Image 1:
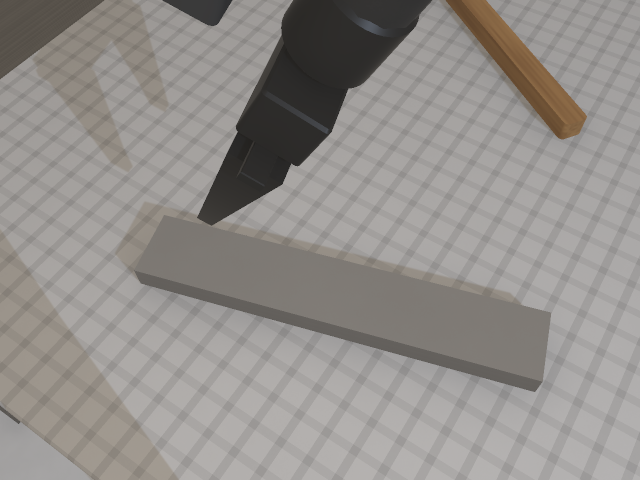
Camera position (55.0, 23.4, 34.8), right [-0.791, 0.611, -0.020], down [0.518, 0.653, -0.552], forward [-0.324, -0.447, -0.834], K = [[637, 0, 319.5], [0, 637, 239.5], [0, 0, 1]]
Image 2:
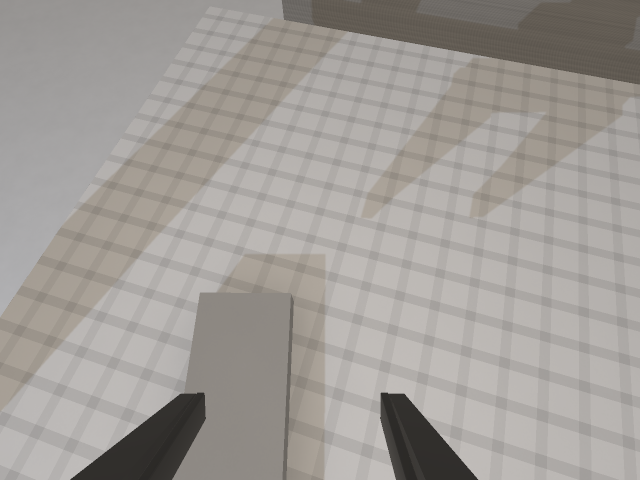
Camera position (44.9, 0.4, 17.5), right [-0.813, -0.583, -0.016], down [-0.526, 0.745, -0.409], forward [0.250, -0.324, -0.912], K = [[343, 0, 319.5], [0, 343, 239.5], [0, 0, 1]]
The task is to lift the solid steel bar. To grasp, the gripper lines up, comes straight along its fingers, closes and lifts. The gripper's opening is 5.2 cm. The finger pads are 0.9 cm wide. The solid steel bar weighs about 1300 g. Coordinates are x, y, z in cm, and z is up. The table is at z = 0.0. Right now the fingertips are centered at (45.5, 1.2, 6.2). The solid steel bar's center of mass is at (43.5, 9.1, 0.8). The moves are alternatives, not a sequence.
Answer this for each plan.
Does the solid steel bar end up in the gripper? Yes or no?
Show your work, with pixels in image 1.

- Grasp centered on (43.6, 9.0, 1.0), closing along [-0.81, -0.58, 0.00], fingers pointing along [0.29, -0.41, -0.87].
Open fingertips: (322, 332) and (345, 259)
Their height above the table: 1.0 cm
Way in: clear.
The fingers overlap it by 1.0 cm from their tips.
Width at the pads: 4.3 cm
Once gripped, the pads press on it head-on.
Weight: about 1300 g
Center of mass: (336, 297)
The pads can hold that.
Answer: Yes

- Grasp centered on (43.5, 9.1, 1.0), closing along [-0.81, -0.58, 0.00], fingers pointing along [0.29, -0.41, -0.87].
Open fingertips: (325, 333) and (348, 260)
Their height above the table: 1.0 cm
Way in: clear.
The fingers overlap it by 0.9 cm from their tips.
Width at the pads: 4.3 cm
Once gripped, the pads press on it head-on.
Weight: about 1300 g
Center of mass: (336, 297)
The pads can hold that.
Answer: Yes
